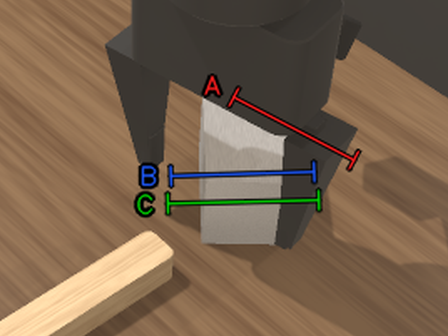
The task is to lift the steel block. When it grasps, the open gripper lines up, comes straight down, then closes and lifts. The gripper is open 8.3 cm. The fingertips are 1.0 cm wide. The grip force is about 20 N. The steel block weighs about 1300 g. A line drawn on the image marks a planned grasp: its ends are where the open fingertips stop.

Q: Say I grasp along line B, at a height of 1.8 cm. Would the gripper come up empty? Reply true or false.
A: false
